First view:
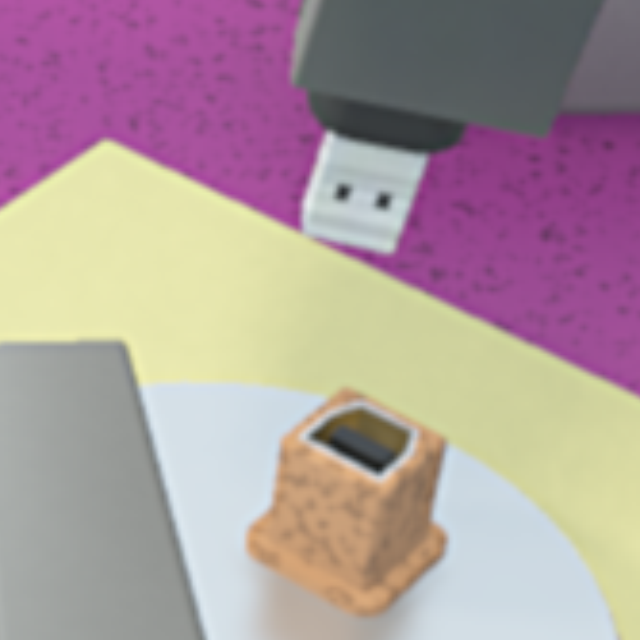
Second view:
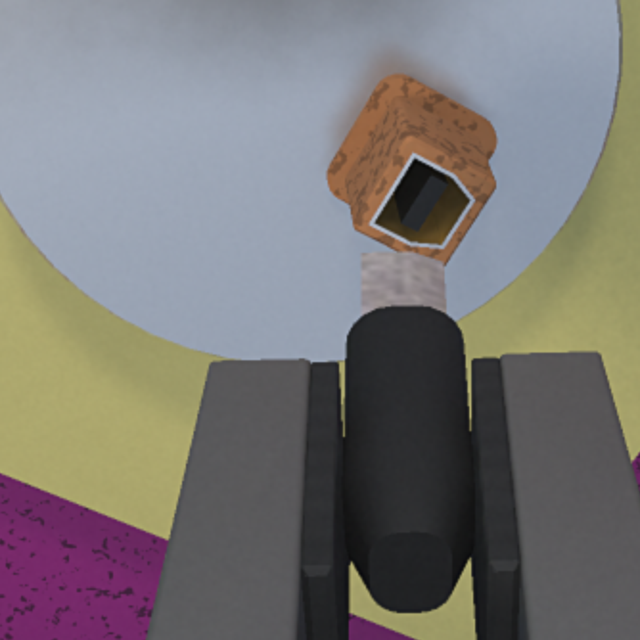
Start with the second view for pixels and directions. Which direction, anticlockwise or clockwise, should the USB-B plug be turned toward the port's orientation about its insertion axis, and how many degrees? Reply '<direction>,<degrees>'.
clockwise,32.5

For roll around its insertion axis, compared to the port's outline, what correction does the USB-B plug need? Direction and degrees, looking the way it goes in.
Clockwise 32.5°

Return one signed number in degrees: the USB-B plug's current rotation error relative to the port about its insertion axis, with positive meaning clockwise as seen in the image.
-32.5

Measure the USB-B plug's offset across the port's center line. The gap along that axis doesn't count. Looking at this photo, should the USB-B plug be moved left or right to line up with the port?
It should be moved right.

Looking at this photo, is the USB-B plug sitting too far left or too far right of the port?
It's sitting too far left.

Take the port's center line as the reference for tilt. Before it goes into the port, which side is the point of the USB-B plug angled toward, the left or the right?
It's angled toward the right.

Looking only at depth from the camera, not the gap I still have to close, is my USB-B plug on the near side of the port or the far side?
It's on the near side.

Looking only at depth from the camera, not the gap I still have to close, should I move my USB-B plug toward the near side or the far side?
Toward the far side.

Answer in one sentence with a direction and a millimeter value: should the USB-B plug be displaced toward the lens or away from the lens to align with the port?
It should be displaced 6.2 mm away from the lens.

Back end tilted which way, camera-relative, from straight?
Away from the camera.
